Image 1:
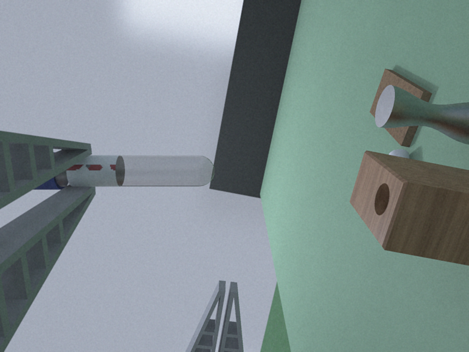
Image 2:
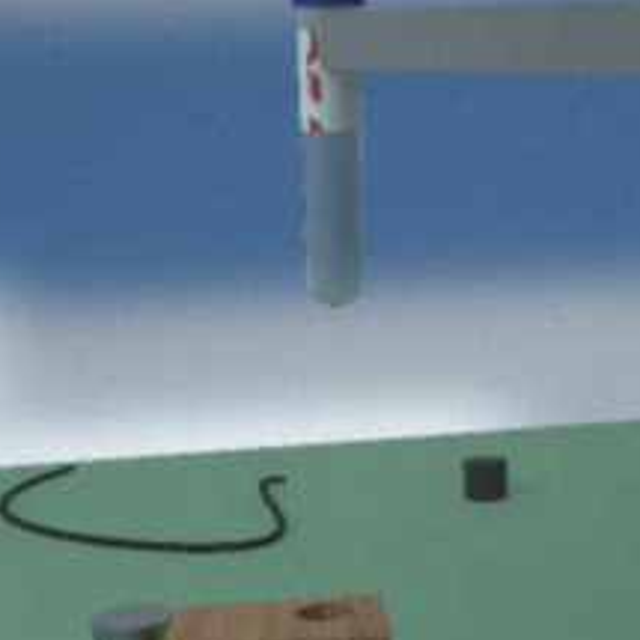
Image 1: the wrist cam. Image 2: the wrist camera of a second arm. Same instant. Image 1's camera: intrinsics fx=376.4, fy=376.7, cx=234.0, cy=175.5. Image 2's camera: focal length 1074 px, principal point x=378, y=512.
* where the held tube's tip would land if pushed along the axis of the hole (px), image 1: x=388, y=203
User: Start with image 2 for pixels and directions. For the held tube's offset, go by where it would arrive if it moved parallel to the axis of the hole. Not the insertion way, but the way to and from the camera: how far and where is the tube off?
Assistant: 0.8 mm too far from the camera
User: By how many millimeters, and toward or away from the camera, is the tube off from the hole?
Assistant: 0.8 mm away from the camera.
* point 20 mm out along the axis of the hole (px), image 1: x=329, y=189
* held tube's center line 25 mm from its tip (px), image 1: x=143, y=170
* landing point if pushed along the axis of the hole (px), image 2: x=353, y=608
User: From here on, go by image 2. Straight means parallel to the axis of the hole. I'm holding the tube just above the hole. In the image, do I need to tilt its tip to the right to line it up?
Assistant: Yes
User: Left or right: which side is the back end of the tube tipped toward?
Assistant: Right
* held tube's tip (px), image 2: x=336, y=305
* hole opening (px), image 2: x=324, y=611
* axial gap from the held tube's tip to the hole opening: 63.6 mm
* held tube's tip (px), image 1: x=214, y=170
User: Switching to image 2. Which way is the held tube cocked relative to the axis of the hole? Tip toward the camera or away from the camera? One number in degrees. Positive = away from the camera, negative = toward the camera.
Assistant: 11
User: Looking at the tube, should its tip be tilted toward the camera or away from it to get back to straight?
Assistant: toward
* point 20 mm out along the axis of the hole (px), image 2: x=318, y=520
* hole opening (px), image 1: x=381, y=199
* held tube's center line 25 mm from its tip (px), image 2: x=332, y=174
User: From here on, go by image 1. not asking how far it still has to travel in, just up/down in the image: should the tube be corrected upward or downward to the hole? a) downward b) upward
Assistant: b
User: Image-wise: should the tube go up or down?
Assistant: Up
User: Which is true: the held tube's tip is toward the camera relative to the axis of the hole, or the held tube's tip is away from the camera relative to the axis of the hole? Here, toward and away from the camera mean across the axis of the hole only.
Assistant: toward
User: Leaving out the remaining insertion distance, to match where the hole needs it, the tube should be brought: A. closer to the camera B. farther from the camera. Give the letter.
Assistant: B
